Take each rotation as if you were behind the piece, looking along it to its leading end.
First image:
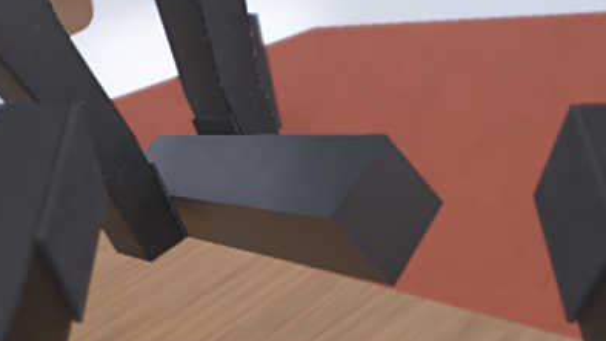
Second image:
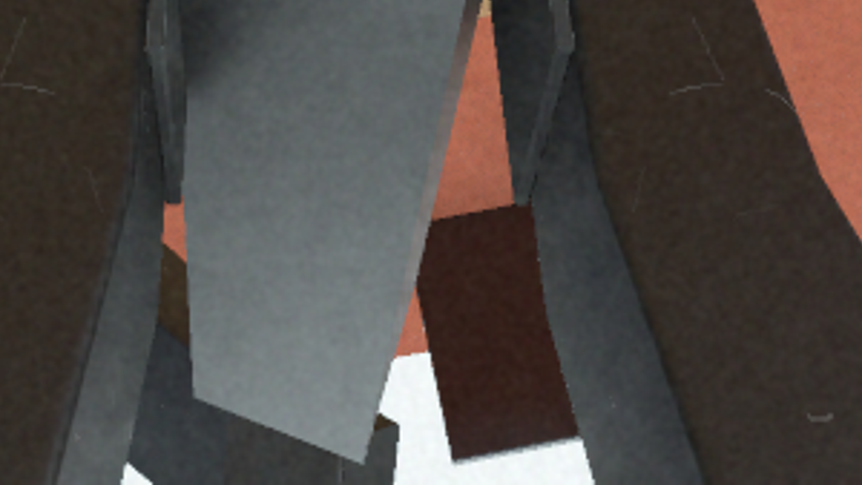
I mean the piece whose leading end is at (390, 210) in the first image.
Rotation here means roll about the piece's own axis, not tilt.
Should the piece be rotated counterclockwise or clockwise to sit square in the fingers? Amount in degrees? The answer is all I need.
Counterclockwise, 20°

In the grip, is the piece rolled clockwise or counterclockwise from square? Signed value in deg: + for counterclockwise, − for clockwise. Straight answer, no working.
-20

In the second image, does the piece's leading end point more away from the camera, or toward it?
Away
